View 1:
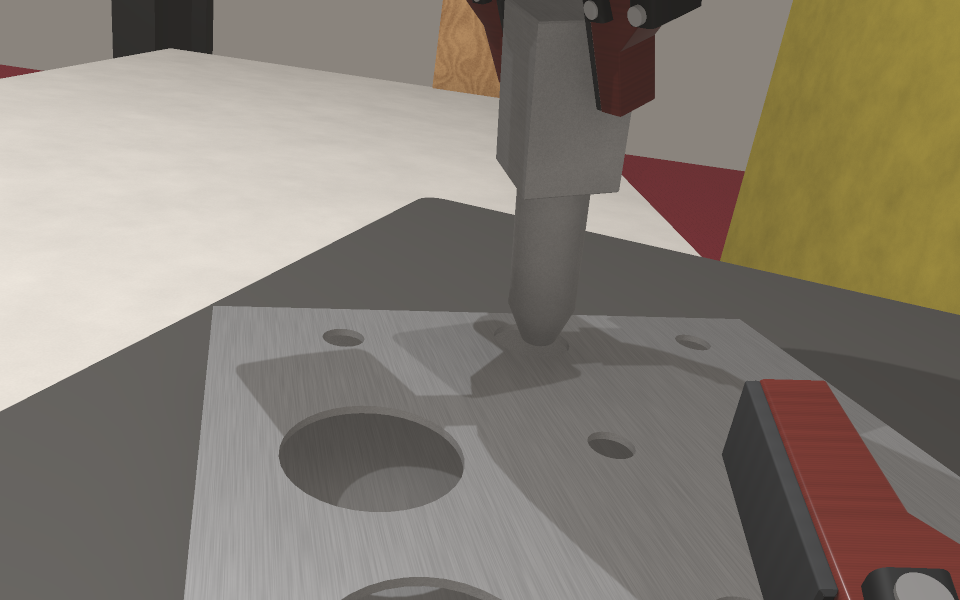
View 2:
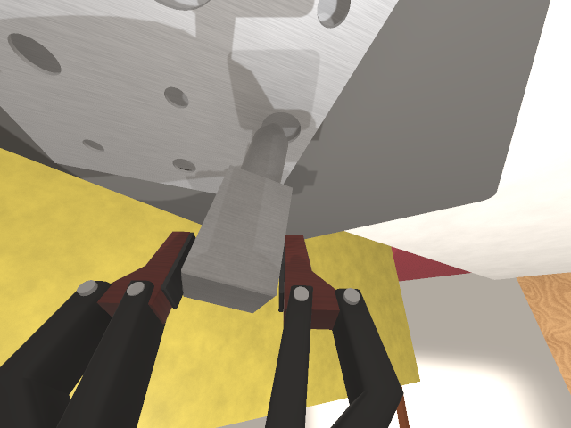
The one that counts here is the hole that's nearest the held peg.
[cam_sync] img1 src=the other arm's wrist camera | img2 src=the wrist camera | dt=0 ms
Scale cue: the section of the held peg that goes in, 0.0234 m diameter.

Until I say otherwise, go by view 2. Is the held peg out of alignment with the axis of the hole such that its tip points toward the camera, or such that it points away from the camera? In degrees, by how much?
12° away

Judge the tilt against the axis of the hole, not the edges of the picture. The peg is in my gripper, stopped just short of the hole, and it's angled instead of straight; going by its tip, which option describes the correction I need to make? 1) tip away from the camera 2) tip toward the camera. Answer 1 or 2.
2

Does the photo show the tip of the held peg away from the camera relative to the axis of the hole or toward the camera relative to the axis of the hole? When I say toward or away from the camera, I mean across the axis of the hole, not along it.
toward

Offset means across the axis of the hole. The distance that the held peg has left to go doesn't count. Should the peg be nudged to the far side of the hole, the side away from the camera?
Yes

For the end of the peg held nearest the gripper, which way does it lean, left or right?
left

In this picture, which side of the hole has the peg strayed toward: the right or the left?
It has strayed toward the left.

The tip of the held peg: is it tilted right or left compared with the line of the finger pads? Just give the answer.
right

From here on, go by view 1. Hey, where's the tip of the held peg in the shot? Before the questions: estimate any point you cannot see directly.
[538, 335]

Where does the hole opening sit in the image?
[531, 340]

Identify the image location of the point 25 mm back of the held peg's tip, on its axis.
[544, 276]

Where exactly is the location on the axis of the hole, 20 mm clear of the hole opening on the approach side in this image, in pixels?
[541, 289]

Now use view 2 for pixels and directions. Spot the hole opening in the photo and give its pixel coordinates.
[281, 129]

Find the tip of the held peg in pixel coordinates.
[274, 132]

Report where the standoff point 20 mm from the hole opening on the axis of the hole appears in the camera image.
[280, 150]

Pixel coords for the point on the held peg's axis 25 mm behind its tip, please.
[267, 153]

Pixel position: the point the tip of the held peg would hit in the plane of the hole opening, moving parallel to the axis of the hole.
[274, 127]

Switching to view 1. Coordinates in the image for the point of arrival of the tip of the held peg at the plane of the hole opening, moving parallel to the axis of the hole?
[536, 346]

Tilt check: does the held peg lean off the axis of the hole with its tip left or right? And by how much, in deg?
4° right

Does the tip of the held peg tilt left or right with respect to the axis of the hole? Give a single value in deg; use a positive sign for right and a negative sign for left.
+4
